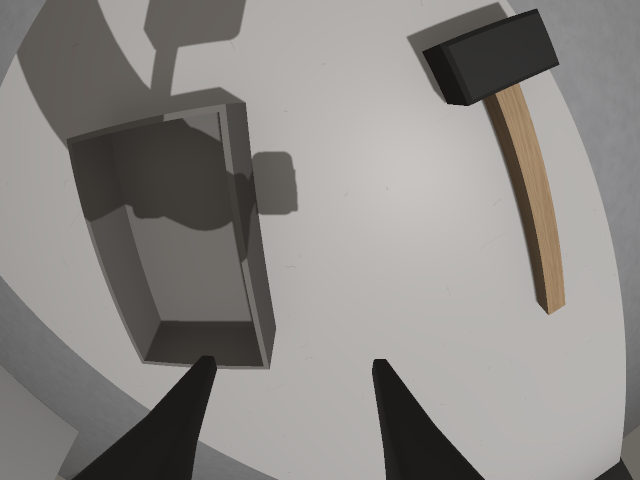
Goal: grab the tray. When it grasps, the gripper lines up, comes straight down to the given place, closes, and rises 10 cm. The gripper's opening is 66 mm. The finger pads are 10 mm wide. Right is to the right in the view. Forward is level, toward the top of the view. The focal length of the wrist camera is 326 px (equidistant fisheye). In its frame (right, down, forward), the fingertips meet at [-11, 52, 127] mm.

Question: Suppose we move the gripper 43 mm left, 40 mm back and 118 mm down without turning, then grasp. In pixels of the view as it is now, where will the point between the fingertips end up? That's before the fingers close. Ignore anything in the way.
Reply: [250, 290]

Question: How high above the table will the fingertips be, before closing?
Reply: 15 mm

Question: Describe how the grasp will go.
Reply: It's held firmly, and lifts cleanly.
